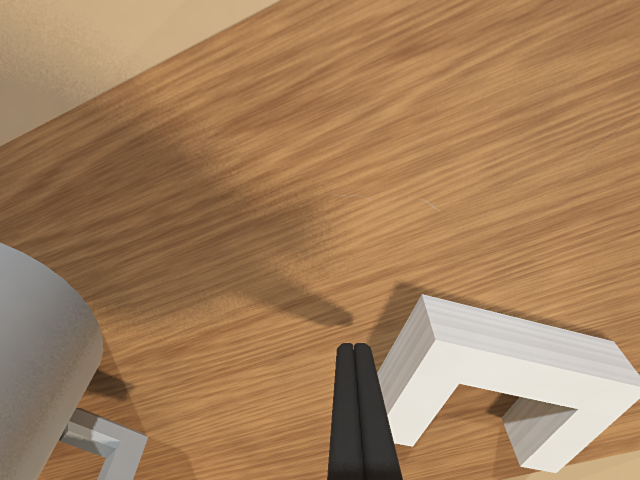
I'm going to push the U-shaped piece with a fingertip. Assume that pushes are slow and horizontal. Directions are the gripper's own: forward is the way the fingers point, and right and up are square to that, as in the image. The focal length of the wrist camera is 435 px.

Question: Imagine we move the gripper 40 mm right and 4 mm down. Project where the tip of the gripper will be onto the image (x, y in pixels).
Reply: [467, 354]

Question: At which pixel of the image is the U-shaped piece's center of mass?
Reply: [501, 380]

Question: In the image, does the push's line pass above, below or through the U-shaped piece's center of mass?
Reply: Above it

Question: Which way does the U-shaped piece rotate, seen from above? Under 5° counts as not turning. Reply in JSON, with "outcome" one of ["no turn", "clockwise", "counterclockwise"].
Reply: {"outcome": "clockwise"}

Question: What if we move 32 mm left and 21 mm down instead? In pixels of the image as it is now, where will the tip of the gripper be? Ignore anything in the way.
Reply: [265, 389]
